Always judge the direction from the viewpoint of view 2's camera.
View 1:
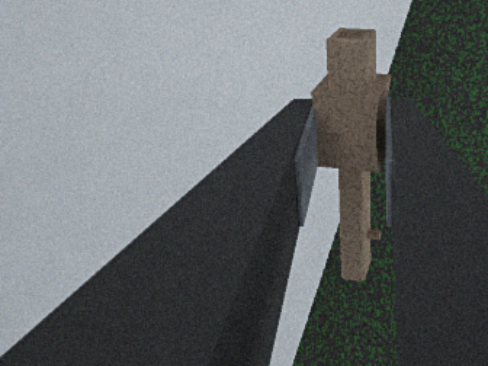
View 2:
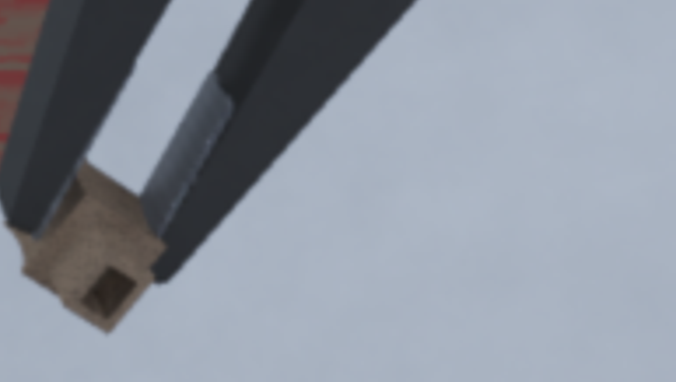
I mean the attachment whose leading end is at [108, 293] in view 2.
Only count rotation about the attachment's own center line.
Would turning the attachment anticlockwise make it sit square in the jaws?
yes

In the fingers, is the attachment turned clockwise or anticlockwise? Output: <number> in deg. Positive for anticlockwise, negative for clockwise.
-11
